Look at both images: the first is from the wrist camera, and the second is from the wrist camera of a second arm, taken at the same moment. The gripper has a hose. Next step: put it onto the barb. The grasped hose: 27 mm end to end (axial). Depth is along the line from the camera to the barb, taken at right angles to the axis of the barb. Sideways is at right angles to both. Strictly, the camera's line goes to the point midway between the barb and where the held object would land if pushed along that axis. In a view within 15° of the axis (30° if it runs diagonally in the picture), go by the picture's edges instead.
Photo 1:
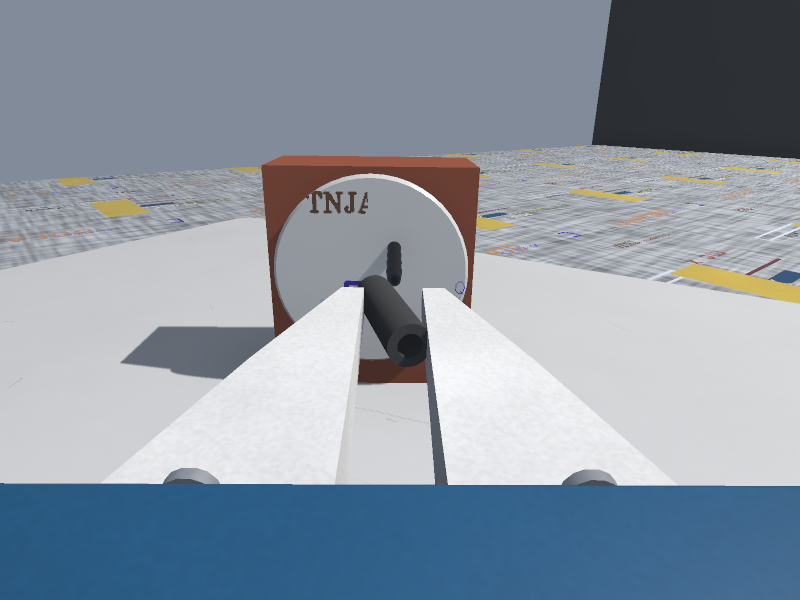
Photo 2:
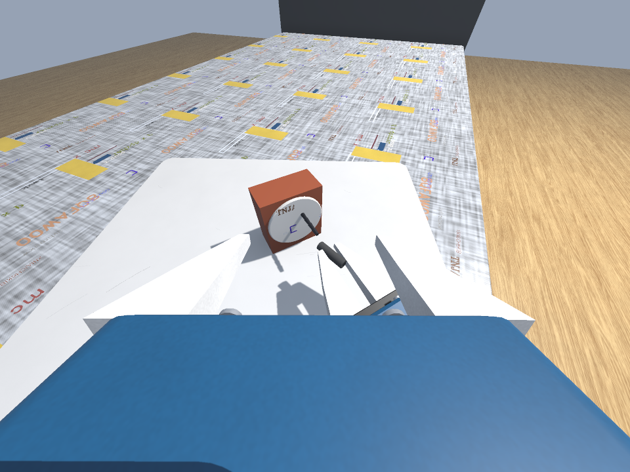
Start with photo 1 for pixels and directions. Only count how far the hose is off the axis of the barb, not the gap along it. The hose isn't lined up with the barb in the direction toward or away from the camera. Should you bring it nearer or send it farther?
Farther
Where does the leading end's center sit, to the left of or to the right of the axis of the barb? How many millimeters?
Left, 4 mm
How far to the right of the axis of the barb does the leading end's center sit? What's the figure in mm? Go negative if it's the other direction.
-4
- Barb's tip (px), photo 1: [394, 280]
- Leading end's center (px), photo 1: [373, 292]
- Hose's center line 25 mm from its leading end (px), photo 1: [406, 341]
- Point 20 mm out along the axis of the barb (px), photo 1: [394, 311]
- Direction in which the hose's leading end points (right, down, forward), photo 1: [-0.27, -0.35, 0.90]
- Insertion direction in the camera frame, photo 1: [-0.01, -0.35, 0.94]
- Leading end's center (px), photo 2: [319, 245]
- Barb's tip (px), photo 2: [317, 234]
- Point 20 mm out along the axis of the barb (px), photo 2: [329, 250]
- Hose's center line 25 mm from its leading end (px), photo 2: [341, 263]
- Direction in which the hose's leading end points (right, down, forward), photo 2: [-0.70, -0.56, 0.43]
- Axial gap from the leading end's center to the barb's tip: 12 mm
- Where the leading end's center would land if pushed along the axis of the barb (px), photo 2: [313, 235]
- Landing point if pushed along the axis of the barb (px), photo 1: [375, 275]
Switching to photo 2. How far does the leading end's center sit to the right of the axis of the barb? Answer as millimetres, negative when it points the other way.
-4
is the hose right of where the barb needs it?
no
